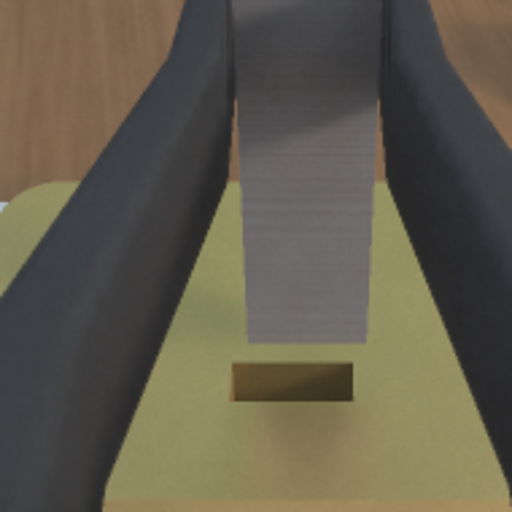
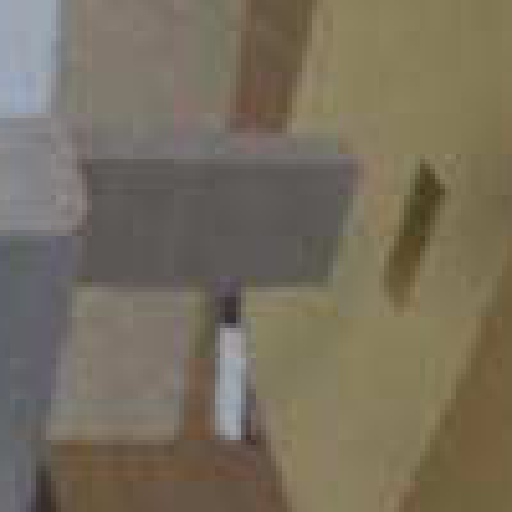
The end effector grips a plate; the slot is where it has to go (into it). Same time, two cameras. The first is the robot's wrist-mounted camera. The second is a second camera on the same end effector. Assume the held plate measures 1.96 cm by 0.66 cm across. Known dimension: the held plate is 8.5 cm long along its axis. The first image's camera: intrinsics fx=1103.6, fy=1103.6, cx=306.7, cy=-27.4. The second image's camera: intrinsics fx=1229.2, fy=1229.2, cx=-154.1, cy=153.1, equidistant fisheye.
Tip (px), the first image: [307, 328]
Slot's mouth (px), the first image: [291, 381]
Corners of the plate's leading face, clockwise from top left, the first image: [249, 312], [364, 312], [366, 344], [247, 344]
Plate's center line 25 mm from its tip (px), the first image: [307, 221]
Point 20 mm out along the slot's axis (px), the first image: [290, 302]
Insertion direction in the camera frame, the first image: [0.00, 0.84, 0.55]
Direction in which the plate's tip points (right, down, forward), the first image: [0.00, 0.84, 0.55]
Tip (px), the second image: [336, 212]
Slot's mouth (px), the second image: [411, 238]
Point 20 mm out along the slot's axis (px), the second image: [274, 238]
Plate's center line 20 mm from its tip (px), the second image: [192, 211]
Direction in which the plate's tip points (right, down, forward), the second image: [1.00, 0.02, 0.01]
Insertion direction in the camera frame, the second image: [1.00, 0.02, 0.01]
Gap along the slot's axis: 0.011 m
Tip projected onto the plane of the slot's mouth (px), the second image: [411, 213]
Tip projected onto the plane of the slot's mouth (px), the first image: [307, 371]

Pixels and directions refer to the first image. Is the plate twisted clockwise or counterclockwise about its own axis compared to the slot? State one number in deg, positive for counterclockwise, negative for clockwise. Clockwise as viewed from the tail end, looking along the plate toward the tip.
0

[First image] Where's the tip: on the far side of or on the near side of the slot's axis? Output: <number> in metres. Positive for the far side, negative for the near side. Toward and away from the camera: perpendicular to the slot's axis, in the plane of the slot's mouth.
0.002
